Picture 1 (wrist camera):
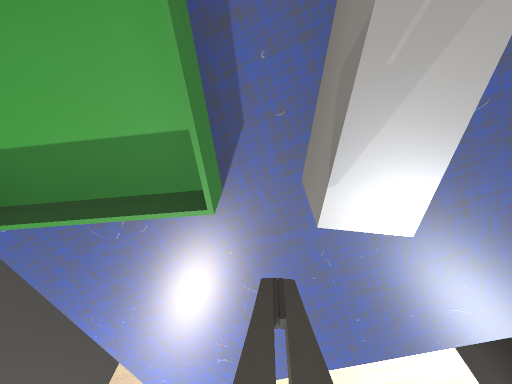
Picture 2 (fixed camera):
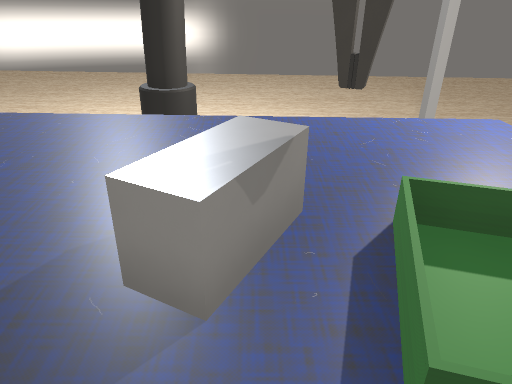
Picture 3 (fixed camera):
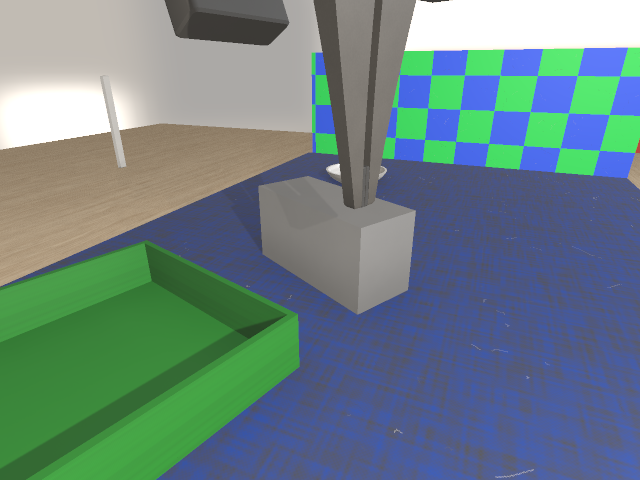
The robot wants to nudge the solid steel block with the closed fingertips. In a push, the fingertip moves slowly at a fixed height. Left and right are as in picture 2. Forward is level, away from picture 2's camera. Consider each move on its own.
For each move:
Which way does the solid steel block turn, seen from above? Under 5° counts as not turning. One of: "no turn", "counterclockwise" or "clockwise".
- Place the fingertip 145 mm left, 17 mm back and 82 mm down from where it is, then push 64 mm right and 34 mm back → no turn
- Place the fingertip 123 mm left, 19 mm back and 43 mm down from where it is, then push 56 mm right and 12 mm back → clockwise
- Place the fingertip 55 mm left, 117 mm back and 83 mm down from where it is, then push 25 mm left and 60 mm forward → clockwise
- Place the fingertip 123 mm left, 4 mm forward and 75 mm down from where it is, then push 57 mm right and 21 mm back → clockwise
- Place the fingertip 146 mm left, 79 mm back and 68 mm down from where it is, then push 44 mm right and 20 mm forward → counterclockwise
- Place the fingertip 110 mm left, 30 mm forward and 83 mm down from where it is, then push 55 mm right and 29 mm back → clockwise
